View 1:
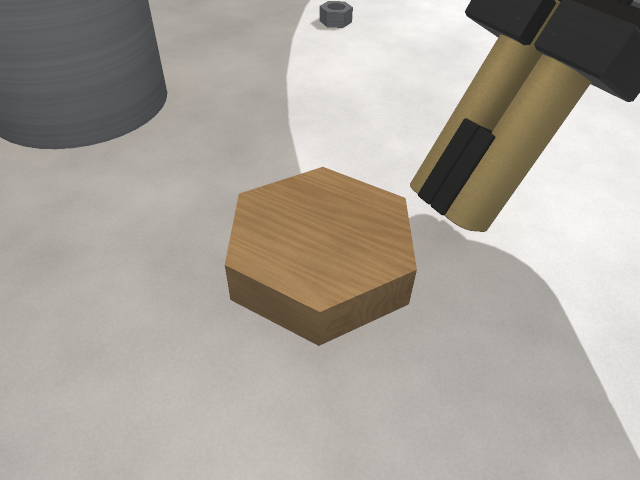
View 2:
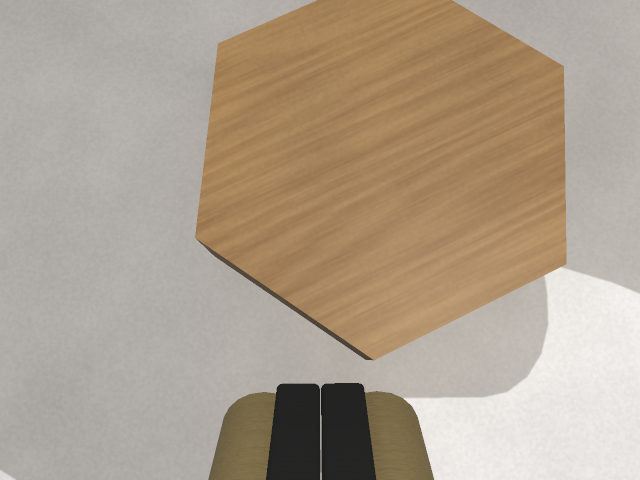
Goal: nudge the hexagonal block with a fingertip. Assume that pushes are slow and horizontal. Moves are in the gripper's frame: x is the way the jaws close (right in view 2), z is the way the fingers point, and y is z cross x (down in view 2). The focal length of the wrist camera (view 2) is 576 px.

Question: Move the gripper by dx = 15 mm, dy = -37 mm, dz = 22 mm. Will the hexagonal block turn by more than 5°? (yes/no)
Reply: yes

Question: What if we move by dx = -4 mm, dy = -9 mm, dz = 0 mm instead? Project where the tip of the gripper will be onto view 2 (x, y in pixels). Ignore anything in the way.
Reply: (294, 404)

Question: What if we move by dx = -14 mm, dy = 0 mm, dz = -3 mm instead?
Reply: (234, 464)

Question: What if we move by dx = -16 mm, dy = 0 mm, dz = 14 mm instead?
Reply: (234, 398)
